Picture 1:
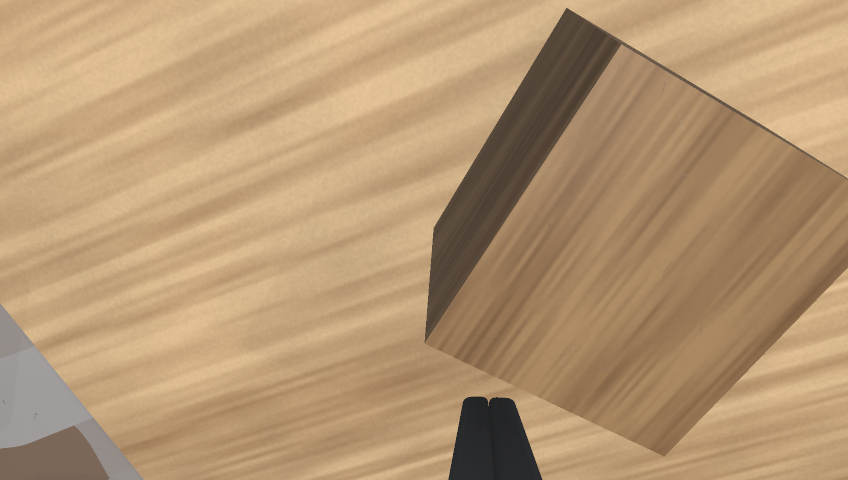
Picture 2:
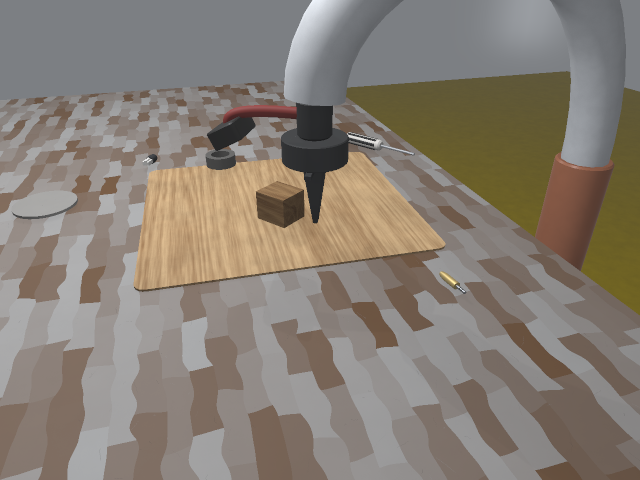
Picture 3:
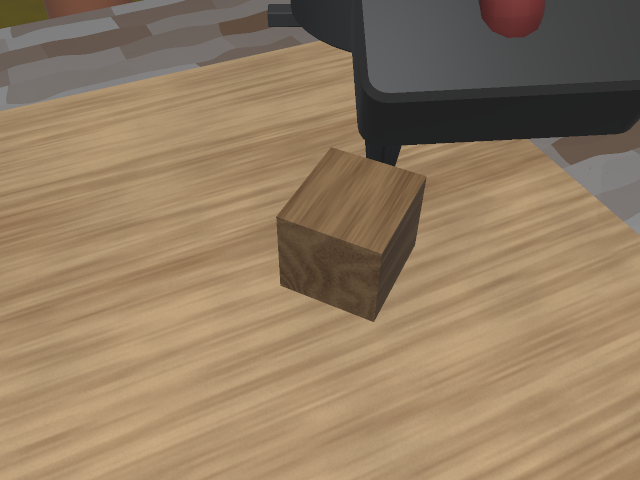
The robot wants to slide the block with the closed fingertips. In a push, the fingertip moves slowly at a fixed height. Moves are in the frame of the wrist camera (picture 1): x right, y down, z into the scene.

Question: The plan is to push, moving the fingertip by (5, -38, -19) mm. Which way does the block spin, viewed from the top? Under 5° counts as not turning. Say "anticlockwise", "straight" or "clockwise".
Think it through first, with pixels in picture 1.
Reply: The push goes from (488, 405) to (522, 235).
In picture 1, it goes mostly up.
The center of mass is at (613, 221). Projected to the push's height, it's at (596, 191).
The push's line passes left of the center of mass.
Pushing up, left of the center of mass, turns it clockwise.
Answer: clockwise
